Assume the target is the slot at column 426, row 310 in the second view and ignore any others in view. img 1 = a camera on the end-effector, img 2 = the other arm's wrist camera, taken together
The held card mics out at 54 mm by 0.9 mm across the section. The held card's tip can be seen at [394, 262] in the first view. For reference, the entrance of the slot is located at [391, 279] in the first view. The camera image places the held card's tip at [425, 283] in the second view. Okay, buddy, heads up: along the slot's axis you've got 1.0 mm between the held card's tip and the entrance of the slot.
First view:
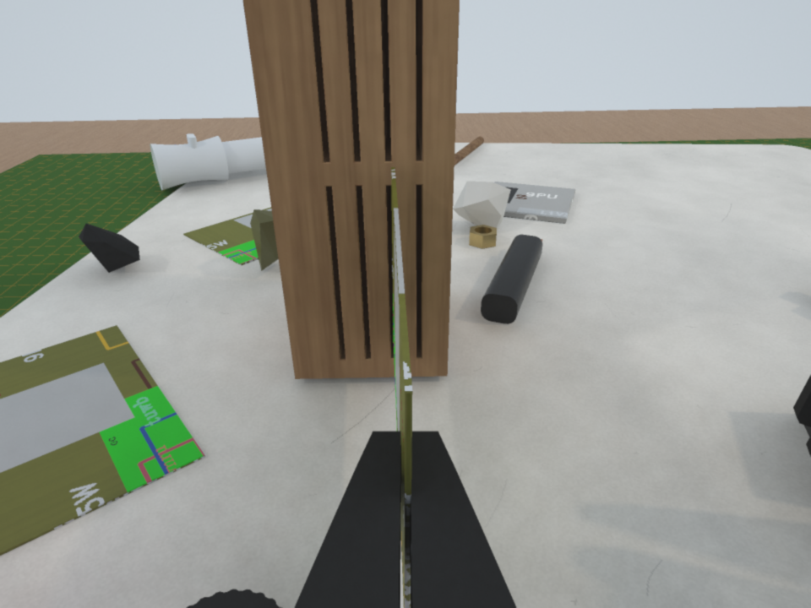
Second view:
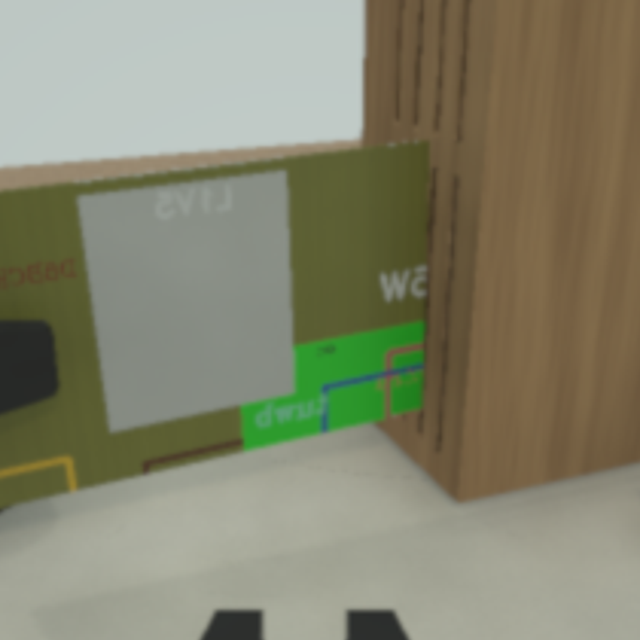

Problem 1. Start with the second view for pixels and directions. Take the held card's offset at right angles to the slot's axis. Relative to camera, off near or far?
Near
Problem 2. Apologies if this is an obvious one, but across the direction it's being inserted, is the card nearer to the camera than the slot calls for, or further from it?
nearer
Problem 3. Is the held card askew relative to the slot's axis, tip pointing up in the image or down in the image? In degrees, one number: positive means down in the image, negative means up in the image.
-2
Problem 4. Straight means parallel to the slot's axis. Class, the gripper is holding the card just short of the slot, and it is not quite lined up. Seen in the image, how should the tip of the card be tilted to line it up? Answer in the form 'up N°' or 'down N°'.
down 2°
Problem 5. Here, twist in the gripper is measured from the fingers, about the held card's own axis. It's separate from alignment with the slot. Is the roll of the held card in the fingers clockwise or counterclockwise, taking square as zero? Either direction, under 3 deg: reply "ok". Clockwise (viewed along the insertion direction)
ok
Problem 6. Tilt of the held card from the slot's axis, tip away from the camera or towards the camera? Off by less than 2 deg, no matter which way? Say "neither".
neither
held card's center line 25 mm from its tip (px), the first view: [396, 310]
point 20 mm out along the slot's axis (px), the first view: [391, 315]
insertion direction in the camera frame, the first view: [-0.02, -0.49, 0.87]
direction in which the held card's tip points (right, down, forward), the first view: [-0.04, -0.52, 0.85]
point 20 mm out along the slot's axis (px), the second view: [331, 324]
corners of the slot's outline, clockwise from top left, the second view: [431, 172], [435, 173], [421, 433], [417, 430]
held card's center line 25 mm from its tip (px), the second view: [305, 305]
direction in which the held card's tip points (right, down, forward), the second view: [0.92, -0.20, 0.34]
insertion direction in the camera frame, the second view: [0.93, -0.16, 0.33]
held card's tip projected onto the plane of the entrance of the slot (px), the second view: [429, 283]
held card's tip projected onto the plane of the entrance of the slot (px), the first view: [394, 261]
